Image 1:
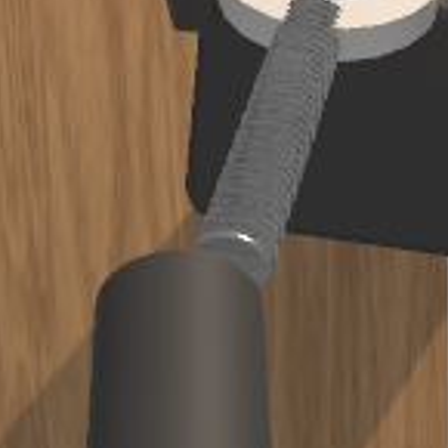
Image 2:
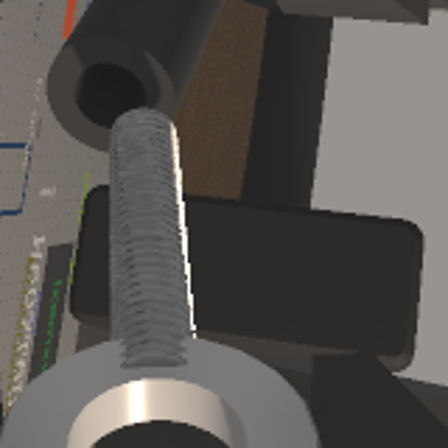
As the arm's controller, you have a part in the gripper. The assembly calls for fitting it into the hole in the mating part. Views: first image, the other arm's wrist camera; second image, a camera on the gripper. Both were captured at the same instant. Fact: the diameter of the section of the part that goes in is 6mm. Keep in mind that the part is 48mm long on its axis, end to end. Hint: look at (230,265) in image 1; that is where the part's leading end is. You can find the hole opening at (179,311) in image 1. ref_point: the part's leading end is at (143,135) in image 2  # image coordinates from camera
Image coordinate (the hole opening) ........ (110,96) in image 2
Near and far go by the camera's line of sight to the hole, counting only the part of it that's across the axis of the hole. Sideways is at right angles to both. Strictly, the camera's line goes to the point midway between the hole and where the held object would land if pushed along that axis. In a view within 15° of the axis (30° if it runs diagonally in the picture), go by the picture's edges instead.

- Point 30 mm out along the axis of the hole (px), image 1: (179,64)
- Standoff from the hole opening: 2.8 mm
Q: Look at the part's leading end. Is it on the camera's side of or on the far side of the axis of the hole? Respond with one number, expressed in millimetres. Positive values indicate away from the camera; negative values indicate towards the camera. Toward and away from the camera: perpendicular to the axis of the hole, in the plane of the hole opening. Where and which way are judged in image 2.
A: 0.2
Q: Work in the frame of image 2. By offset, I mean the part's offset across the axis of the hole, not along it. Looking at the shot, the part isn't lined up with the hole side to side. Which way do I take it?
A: Left
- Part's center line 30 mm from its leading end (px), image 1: (312,28)
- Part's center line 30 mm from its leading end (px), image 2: (154,375)
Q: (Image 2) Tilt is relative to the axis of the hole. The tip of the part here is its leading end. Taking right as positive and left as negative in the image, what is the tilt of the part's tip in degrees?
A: -14°
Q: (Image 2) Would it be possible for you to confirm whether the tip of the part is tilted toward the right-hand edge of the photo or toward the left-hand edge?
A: It is tilted toward the left-hand edge.
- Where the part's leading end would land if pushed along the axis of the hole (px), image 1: (231,292)
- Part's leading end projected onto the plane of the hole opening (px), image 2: (150,119)
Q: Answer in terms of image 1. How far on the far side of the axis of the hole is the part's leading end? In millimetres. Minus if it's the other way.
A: -1.8
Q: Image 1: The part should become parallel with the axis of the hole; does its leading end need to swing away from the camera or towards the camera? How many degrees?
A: Towards, 1 degree
